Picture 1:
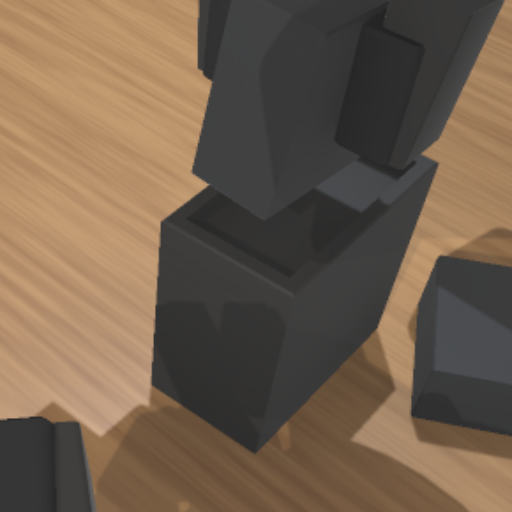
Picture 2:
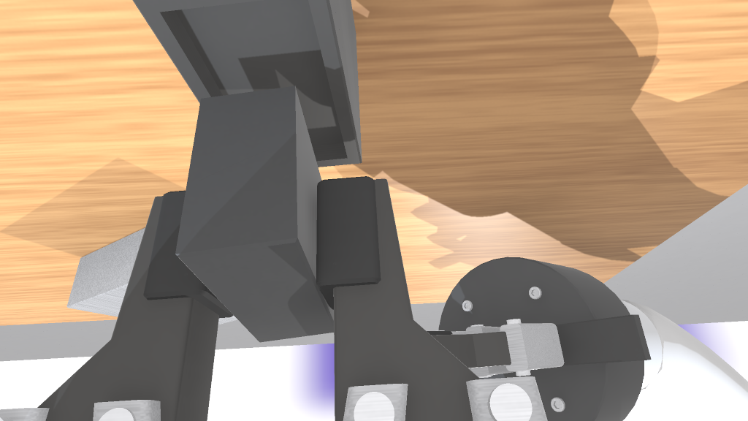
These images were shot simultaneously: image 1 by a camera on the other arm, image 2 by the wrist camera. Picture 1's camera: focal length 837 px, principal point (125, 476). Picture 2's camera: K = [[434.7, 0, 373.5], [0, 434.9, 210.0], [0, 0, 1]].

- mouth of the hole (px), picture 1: (305, 189)
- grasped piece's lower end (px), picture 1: (289, 159)
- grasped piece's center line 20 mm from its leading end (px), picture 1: (332, 30)
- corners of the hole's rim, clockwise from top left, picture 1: (185, 218), (318, 115), (417, 162), (289, 277)
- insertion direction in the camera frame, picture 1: [-0.01, 0.56, 0.83]
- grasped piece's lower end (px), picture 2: (276, 161)
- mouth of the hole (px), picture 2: (274, 101)
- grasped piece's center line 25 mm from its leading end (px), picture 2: (274, 291)
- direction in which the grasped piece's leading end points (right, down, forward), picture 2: [-0.11, -0.82, 0.56]
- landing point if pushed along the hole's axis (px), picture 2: (278, 123)
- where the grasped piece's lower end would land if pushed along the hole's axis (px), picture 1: (280, 204)

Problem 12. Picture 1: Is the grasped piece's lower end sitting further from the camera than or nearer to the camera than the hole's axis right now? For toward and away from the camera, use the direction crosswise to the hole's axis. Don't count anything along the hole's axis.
nearer

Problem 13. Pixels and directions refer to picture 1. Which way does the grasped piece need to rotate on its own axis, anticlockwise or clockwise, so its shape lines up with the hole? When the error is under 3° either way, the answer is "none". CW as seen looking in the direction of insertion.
none

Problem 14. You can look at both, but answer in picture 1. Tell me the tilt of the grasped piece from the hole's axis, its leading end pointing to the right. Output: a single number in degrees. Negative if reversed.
-6

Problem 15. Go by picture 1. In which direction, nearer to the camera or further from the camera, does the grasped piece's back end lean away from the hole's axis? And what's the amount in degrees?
further, 4°

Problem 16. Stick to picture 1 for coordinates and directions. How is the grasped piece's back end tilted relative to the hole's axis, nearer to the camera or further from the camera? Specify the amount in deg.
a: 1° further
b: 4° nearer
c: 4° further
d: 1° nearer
c

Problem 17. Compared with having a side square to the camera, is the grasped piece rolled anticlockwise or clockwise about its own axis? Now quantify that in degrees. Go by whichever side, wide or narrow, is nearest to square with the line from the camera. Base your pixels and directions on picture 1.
clockwise, 25°

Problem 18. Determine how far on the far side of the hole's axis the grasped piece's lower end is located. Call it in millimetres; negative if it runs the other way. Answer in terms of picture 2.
+6

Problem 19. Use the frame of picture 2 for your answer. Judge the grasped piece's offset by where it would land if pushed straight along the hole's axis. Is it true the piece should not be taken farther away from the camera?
Yes
